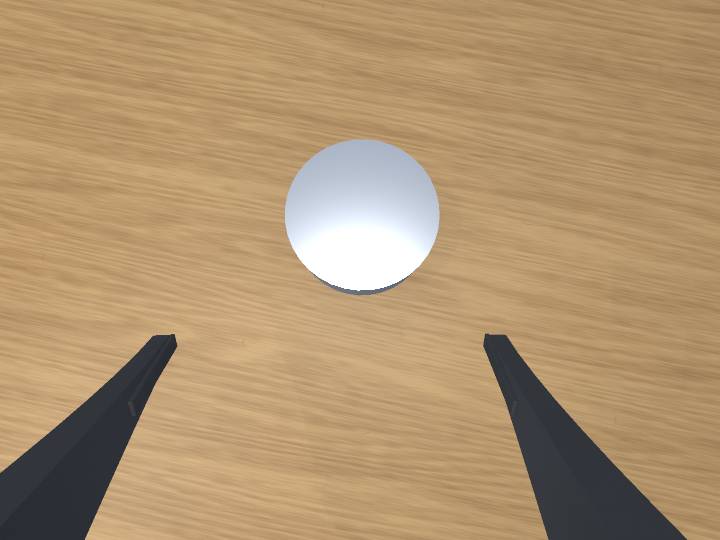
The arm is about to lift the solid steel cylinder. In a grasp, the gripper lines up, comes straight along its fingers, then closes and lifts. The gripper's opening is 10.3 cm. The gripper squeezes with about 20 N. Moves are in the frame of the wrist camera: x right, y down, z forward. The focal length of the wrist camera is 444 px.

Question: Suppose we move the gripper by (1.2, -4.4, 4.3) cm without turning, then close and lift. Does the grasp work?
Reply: Yes.

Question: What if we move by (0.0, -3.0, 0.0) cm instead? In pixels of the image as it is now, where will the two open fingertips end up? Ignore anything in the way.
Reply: (176, 249) and (483, 248)

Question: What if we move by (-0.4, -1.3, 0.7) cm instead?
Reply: (173, 299) and (466, 299)

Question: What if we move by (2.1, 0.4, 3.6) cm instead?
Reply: (261, 336) and (509, 335)

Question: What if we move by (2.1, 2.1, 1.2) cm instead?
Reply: (247, 393) and (531, 392)
